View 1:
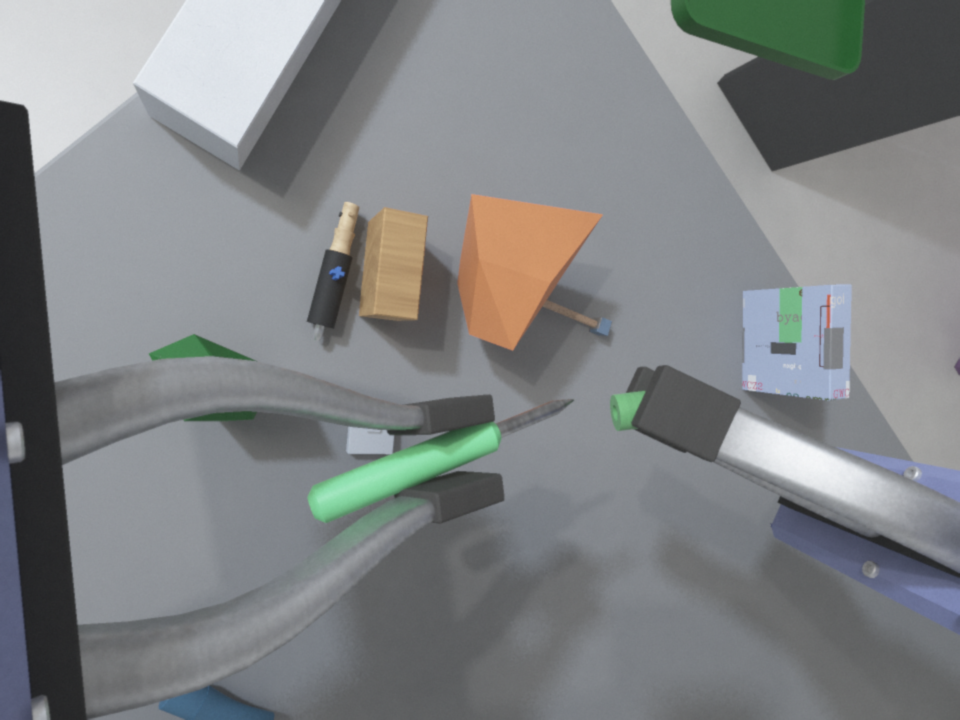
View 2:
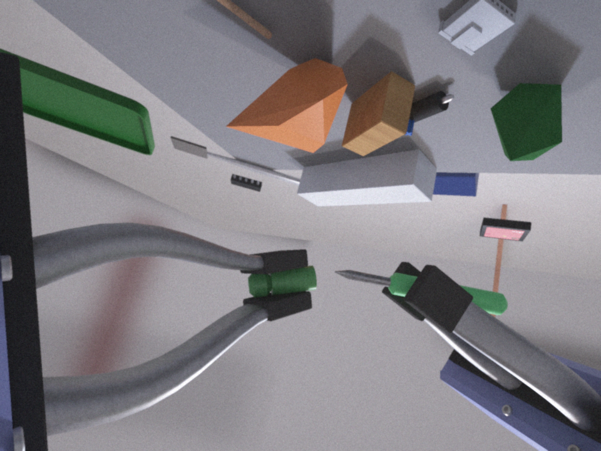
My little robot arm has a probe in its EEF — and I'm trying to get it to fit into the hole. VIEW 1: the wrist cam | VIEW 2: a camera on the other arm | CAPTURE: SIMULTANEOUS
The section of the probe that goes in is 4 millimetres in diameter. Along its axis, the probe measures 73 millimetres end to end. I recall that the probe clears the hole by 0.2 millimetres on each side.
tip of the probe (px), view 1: (573, 399)
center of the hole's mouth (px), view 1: (615, 412)
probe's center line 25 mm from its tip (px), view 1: (492, 433)
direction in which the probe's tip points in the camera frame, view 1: [0.90, -0.32, 0.30]
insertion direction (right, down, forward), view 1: [0.99, -0.12, 0.02]
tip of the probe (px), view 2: (334, 271)
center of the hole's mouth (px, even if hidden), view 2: (313, 277)
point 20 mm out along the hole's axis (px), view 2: (359, 271)
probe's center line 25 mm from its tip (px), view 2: (392, 282)
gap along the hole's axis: 10.7 mm
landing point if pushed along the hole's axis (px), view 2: (310, 274)
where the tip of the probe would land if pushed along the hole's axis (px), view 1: (612, 395)
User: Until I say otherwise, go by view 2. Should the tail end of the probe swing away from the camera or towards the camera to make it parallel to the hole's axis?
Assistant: away
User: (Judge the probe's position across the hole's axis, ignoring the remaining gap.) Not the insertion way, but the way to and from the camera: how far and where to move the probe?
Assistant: 4.8 mm closer to the camera
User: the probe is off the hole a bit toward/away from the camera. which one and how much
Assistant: away, 4.8 mm
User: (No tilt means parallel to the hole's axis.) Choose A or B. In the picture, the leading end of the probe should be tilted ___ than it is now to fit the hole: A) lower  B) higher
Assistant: A
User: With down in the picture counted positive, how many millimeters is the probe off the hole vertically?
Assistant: -1.3 mm
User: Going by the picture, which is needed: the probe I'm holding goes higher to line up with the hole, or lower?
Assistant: lower
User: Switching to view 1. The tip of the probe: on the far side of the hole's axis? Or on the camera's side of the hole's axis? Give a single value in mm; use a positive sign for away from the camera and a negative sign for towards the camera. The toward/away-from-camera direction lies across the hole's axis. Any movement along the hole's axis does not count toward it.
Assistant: 0.3
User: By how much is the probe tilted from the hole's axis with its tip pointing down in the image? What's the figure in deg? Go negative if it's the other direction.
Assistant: -14
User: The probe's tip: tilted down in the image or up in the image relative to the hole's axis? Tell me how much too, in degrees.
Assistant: 14 deg up
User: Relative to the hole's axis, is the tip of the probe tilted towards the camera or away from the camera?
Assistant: away
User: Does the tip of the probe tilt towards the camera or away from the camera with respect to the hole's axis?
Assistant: away
